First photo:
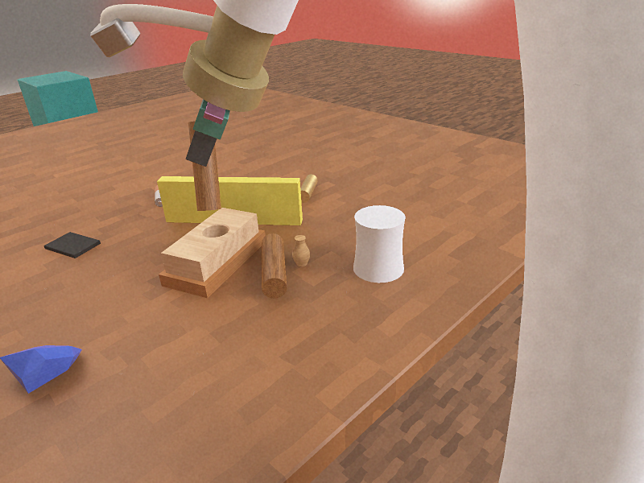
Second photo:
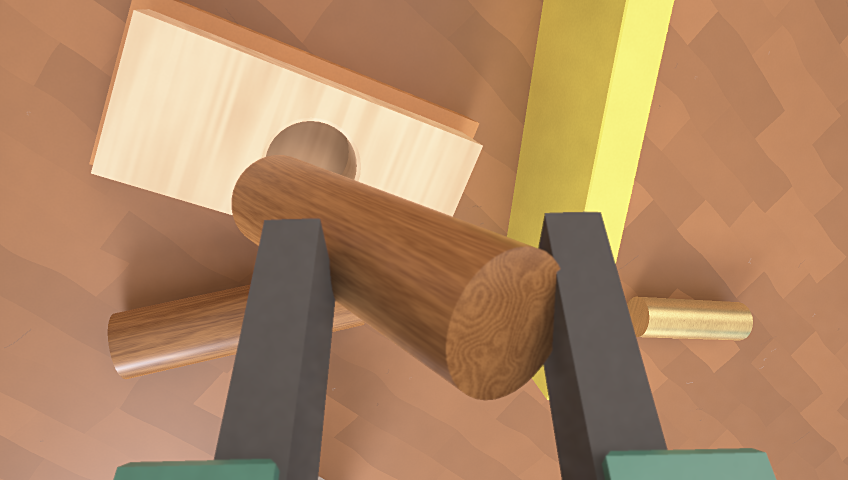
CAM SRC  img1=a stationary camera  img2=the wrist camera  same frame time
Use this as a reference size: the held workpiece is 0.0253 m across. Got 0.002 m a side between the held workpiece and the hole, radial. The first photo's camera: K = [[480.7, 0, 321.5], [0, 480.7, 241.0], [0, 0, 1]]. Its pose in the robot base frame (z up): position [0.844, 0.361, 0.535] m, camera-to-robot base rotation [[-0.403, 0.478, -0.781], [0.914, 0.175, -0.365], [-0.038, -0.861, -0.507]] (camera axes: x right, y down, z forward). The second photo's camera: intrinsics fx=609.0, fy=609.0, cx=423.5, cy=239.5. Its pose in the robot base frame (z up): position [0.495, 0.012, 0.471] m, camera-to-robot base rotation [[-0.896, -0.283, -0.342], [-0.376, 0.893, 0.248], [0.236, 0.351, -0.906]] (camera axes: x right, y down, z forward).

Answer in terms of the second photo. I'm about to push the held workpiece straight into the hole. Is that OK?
Not yet. Swing the held workpiece's back end 22° to the left and 2° toward the bottom of the picture, pivoting on its leading end. Move the held workpiece 11.4 mm to the right. Then guide it straight in.
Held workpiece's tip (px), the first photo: x=209, y=209
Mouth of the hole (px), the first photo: x=215, y=230
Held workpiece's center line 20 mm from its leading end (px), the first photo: x=207, y=190
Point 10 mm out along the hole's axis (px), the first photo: x=213, y=222
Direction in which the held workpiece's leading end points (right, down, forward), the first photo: [0.07, 0.99, 0.15]
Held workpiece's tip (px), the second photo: x=277, y=201
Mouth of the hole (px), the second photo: x=311, y=167
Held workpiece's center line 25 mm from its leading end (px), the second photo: x=319, y=223
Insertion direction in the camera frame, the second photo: [-0.24, -0.35, 0.91]
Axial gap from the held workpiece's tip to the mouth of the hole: 31.8 mm
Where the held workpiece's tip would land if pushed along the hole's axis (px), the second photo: x=275, y=172
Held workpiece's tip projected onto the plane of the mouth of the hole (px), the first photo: x=213, y=235
